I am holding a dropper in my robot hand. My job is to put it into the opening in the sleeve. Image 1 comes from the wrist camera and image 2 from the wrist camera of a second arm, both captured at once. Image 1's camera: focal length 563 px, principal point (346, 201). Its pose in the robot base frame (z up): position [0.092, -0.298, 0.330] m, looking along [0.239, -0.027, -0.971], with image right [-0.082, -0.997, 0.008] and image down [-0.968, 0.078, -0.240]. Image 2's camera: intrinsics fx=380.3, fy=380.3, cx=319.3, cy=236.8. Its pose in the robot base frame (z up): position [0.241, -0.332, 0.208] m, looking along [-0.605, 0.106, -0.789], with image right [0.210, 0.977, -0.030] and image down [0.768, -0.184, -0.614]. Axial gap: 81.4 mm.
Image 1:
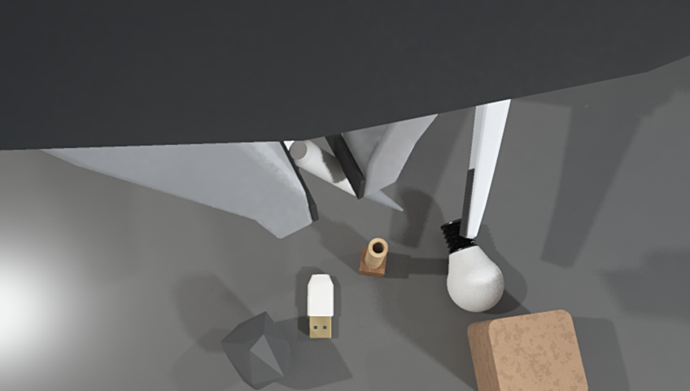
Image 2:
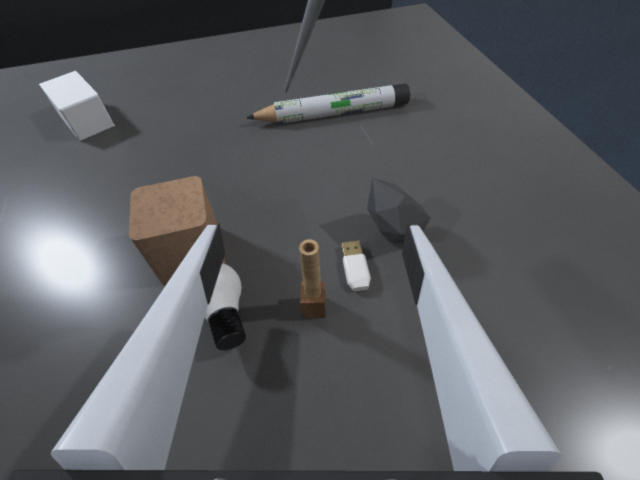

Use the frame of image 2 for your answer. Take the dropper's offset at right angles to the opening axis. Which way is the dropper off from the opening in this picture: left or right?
left
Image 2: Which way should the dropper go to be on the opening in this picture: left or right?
right
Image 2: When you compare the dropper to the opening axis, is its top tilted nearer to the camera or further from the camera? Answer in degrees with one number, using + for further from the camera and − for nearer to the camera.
3
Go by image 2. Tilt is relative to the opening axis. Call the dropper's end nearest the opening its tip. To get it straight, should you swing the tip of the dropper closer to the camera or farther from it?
farther
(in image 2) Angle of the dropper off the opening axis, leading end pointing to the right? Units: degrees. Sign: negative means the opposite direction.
-23
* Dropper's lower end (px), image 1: (401, 209)
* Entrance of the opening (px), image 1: (378, 247)
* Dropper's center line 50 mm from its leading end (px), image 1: (343, 176)
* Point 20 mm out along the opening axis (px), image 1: (380, 240)
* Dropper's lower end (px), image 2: (285, 91)
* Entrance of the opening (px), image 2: (308, 247)
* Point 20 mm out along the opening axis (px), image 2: (306, 220)
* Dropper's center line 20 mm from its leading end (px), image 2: (307, 25)
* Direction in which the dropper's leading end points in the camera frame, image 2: [-0.36, 0.64, 0.68]
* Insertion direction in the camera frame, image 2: [0.03, 0.61, 0.79]
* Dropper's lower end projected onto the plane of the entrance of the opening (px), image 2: (302, 247)
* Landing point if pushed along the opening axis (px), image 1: (384, 248)
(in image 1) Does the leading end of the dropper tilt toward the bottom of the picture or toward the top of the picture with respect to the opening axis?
Up
